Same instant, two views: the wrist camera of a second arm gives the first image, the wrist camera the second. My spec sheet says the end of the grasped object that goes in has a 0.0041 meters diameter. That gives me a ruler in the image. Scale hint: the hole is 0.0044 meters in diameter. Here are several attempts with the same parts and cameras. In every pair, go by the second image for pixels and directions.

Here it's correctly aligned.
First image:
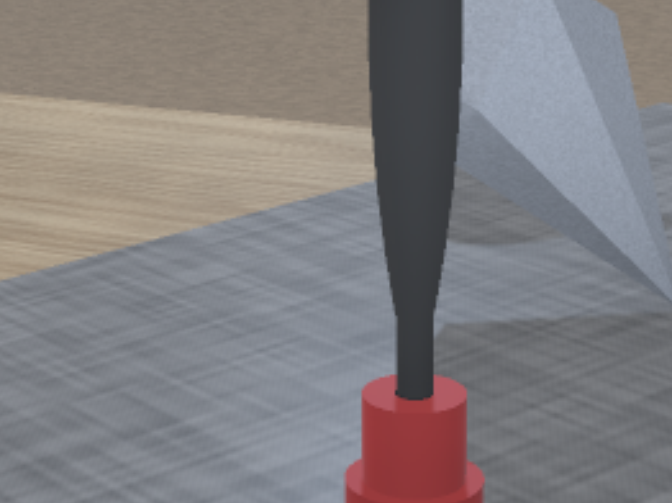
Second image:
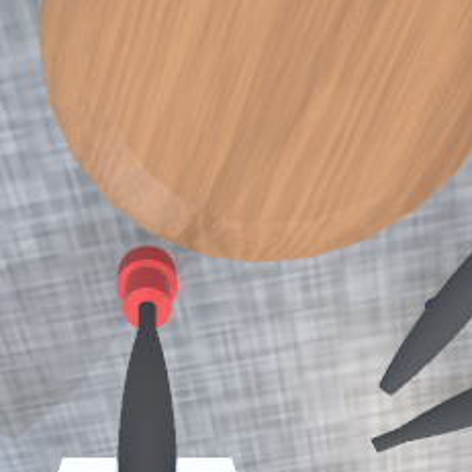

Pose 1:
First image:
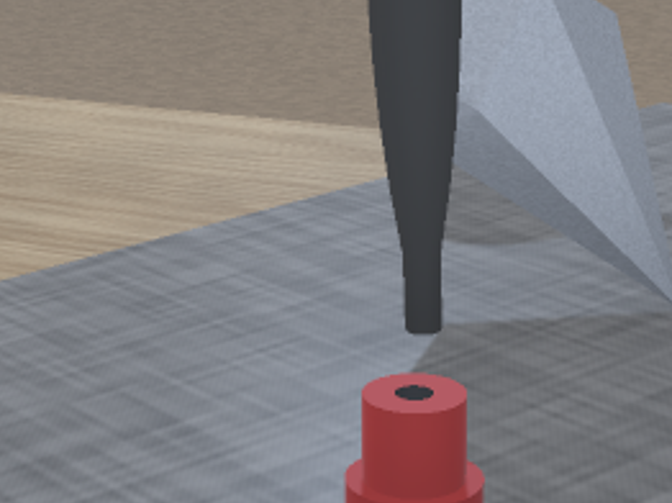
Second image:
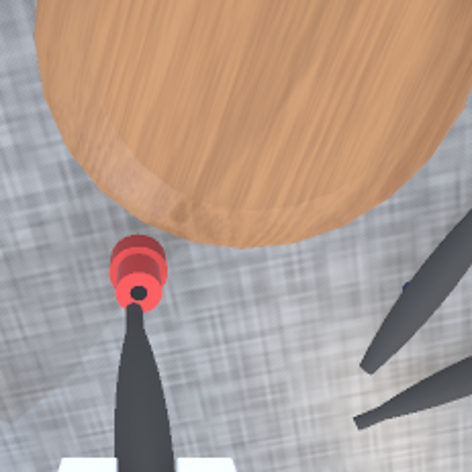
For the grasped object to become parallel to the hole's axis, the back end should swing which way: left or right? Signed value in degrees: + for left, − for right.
2

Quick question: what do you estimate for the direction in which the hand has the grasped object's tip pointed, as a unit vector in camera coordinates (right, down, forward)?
[-0.06, -0.37, 0.93]
